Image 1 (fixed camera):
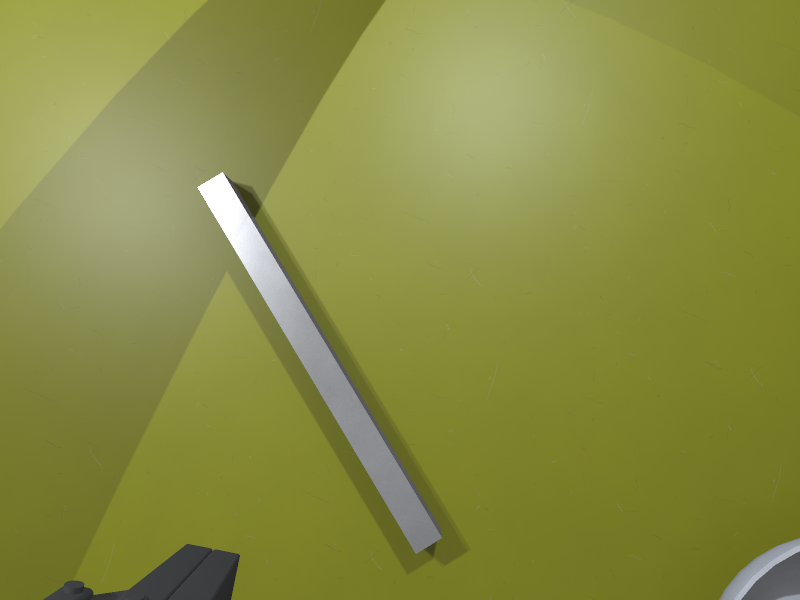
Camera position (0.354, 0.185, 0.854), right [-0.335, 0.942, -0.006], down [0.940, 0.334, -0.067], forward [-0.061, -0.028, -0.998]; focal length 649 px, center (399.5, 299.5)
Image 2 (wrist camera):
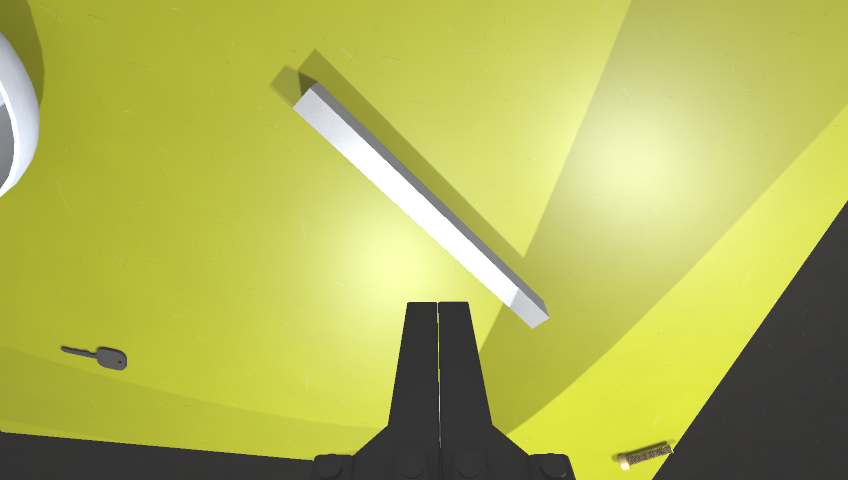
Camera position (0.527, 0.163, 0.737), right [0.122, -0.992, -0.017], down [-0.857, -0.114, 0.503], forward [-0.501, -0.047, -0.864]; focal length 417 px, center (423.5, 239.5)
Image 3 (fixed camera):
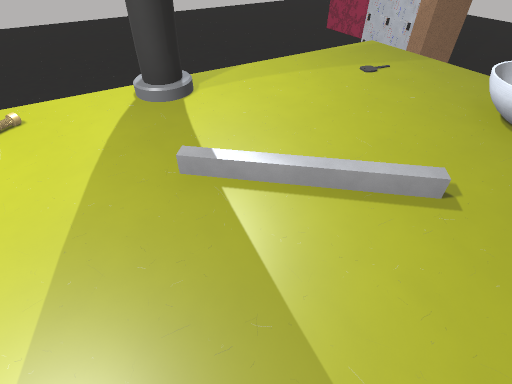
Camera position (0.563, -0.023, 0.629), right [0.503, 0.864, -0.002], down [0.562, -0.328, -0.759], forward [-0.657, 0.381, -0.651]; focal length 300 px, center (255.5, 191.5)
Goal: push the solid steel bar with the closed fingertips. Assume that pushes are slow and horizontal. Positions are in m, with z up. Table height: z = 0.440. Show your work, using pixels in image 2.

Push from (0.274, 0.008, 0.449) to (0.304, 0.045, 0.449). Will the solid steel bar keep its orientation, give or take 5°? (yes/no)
Center of mass: (438, 219)
Path: (563, 337) to (532, 307)
The line of the push goes through the center of mass.
That leaves almost no lever to turn it.
Answer: yes
